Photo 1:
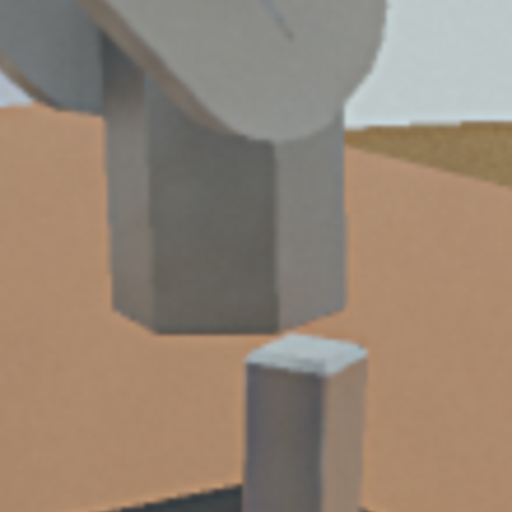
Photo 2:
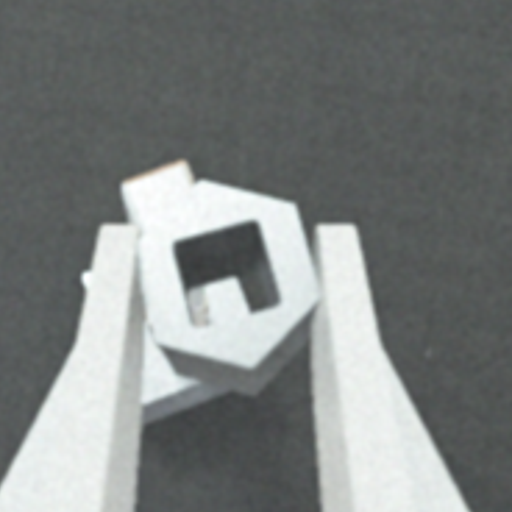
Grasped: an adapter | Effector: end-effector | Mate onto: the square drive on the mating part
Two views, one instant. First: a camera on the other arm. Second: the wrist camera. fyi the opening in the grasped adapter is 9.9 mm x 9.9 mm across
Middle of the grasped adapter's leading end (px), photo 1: (228, 311)
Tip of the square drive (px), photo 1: (307, 347)
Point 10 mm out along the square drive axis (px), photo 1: (310, 250)
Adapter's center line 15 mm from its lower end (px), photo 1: (223, 142)
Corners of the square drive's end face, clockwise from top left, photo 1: (253, 350), (291, 332), (360, 344), (324, 362)
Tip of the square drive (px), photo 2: (164, 201)
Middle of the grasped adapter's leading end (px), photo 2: (232, 318)
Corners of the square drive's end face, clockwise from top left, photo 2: (127, 184), (181, 164), (202, 217), (147, 237)
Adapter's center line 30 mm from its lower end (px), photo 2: (226, 278)
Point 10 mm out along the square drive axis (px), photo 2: (163, 182)
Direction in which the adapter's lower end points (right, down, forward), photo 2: [0.02, 0.23, 0.97]
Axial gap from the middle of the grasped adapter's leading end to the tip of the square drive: 8.3 mm
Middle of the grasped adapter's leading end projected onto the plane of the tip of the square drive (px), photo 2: (231, 328)
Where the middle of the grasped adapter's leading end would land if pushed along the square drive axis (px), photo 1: (226, 400)
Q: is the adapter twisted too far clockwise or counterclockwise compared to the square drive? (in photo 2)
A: clockwise
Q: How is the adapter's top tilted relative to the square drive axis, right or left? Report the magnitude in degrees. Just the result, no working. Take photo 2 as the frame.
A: Left, 3 degrees
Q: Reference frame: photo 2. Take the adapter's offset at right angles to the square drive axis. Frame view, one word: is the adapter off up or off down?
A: down
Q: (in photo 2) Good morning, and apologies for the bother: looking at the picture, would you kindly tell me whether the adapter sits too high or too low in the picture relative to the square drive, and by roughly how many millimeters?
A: Too low, by 17.4 mm
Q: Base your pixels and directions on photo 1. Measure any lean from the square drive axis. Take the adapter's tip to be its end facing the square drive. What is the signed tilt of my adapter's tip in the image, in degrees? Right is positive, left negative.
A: 2°
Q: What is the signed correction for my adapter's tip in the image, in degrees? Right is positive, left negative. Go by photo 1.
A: -2°
